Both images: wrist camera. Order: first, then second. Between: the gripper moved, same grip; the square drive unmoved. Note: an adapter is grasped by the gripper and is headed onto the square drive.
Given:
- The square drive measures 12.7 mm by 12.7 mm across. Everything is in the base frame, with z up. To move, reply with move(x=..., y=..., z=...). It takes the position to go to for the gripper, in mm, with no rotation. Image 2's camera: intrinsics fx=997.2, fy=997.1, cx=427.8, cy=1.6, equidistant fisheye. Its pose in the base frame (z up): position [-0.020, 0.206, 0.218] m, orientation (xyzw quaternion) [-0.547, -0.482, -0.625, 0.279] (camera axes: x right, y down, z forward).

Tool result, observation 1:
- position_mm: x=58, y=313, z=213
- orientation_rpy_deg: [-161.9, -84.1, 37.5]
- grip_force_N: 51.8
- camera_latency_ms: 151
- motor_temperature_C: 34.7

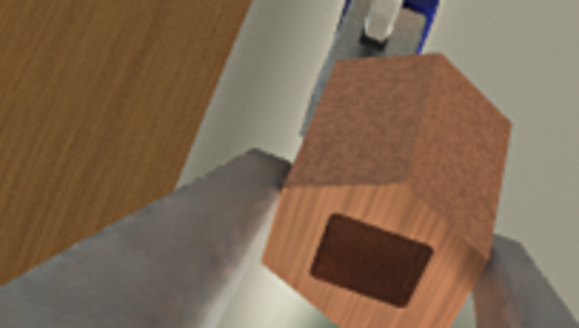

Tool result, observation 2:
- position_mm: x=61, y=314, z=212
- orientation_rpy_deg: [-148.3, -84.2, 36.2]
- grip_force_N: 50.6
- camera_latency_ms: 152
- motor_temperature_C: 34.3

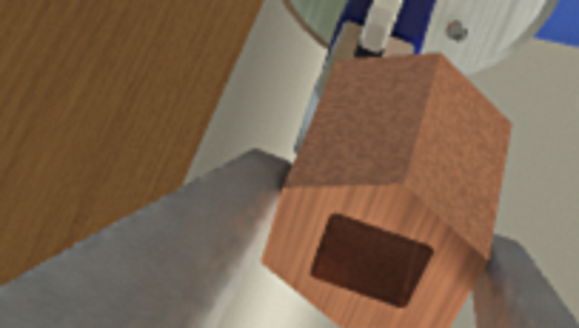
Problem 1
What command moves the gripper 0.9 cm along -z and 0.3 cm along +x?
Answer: move(x=64, y=314, z=203)

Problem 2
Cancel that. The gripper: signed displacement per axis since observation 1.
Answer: x=3, y=1, z=-1

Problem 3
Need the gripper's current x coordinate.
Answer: 61
